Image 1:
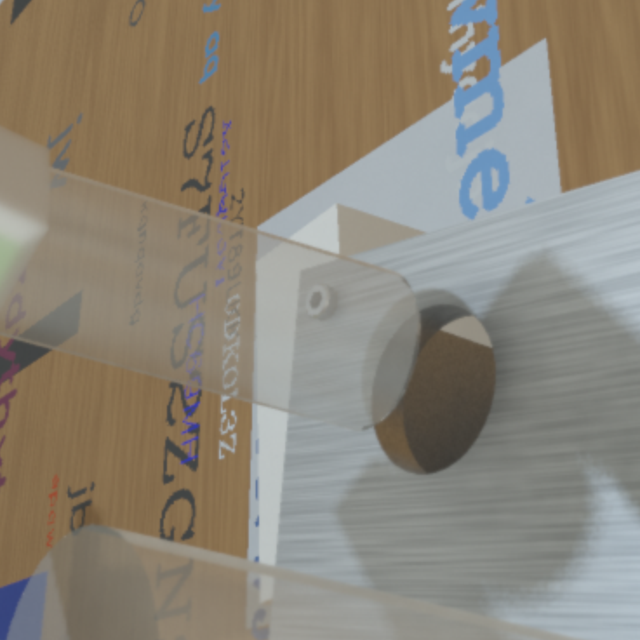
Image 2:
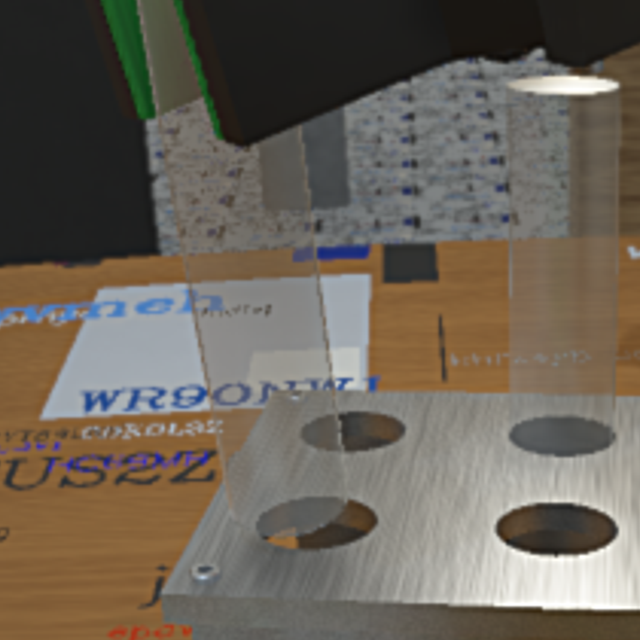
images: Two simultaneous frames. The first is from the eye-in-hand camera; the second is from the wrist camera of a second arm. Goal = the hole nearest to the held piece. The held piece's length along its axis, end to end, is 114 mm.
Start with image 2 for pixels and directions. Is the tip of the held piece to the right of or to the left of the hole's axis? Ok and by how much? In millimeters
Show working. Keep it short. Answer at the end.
Leading end at (289, 504), hole at (316, 522)
Gap along the axis ≈ 4.6 mm
Pushed straight in, it lands at (291, 531)
Its miss has a component of 25.9 px left
Scale that way ≈ 6.36 px/mm
Offset = 25.9 / 6.36 = 4.1 mm
So: Left, 4.1 mm

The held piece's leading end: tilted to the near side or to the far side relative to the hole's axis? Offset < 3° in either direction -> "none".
Far side

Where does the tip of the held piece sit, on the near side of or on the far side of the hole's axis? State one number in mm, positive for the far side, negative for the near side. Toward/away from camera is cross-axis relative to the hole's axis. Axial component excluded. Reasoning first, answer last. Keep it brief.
Image 2: leading end at (289, 504), hole at (316, 522)
Image 1: leading end at (379, 351), hole at (430, 387)
Let g be the gap along the axis, d the offset away from image 2's camera, and s the offset to the right in image 2
s ≈ -4.1 mm
In image 2 it looks 3.0 mm out along the axis: 0.9 g + 0.43 d = 3.0
In image 1 it looks 6.4 mm out along the axis: 0.75 g - 0.57 d - 0.35 s = 6.4
Solving: g = 4.6 mm, d = -2.7 mm
So: -2.7

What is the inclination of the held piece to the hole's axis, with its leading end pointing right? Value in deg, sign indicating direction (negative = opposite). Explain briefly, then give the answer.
Leading end at (289, 504)
50 mm back along its center line: (242, 210)
If it were straight, that would be at (268, 187)
The difference has a component of 25.7 px left
At about 7.16 px/mm, that's 25.7 / 7.16 = 3.6 mm
Its tail end leans asin(3.6 / 50) = 4° that way, so its leading end points right
So: 4

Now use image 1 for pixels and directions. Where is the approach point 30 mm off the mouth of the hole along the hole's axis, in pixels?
(212, 317)

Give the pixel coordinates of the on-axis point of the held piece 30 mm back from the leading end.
(136, 282)

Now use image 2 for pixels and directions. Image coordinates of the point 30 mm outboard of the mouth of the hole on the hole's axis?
(305, 342)

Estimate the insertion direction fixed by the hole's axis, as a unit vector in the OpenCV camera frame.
[0.04, 0.89, 0.45]

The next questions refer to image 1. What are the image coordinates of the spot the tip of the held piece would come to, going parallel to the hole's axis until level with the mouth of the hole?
(410, 362)
